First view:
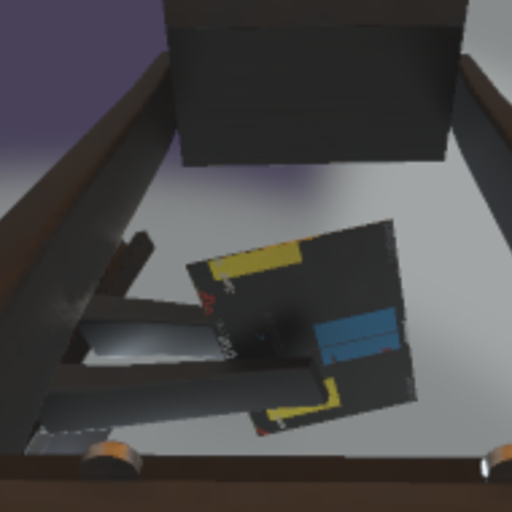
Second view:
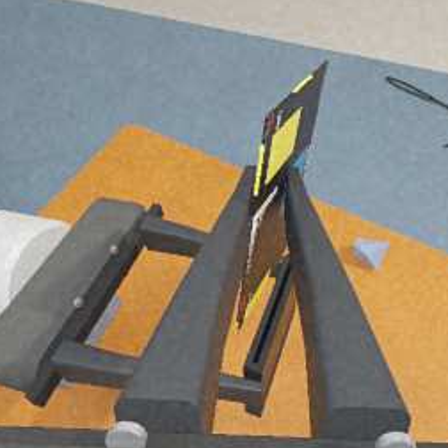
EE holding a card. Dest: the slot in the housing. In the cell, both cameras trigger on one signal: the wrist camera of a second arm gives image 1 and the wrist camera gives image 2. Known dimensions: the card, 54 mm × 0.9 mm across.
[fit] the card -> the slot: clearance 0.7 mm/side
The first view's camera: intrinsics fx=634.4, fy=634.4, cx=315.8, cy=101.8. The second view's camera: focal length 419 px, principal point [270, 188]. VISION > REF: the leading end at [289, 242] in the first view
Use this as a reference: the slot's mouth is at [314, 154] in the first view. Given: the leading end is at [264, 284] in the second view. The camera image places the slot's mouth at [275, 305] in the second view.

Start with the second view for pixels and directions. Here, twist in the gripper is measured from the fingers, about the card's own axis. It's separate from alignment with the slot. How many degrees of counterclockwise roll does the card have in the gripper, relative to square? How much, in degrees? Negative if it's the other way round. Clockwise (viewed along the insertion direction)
-21
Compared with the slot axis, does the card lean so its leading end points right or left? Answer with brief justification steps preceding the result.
Leading end at [264, 284]
50 mm back along its center line: [283, 184]
If it were straight, that would be at [267, 198]
The difference has a component of 15.7 px right
At about 3.01 px/mm, that's 15.7 / 3.01 = 5.2 mm
Its back end leans asin(5.2 / 50) = 6° that way, so its leading end points left
=> left
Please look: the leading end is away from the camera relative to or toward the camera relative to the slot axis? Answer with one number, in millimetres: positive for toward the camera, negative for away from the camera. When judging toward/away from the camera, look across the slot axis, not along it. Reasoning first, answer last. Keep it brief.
The second view: leading end at [264, 284], slot at [275, 305]
The first view: leading end at [289, 242], slot at [314, 154]
Let g be the gap along the axis, d the offset away from the second view's camera, and s the offset to the right in the second view
s ≈ -5.0 mm
In the second view it looks 8.1 mm out along the axis: 0.51 g + 0.86 d + 0.02 s = 8.1
In the first view it looks 22.2 mm out along the axis: 0.81 g + 0.13 d - 0.58 s = 22.2
Solving: g = 24.6 mm, d = -5.1 mm
=> 5.1
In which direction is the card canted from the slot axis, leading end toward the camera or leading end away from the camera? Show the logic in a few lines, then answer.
If it were straight, the card would be seen about 33° from end-on
It's seen about 42° from end-on
Its back end leans 42 - 33 = 9° away from the camera, so its leading end points toward the camera
=> toward
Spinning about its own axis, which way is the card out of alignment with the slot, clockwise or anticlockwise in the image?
It's out clockwise.
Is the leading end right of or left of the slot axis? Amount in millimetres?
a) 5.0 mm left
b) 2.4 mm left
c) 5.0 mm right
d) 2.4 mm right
a
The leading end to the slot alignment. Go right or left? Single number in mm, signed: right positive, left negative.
5.0
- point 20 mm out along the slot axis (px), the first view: [313, 218]
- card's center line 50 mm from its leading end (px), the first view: [320, 355]
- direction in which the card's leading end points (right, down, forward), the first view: [-0.16, -0.80, -0.57]
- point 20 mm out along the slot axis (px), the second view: [277, 280]
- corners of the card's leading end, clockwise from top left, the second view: [285, 246], [287, 246], [238, 332], [236, 331]
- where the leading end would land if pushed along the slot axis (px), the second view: [263, 315]
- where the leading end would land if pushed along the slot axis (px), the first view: [288, 164]
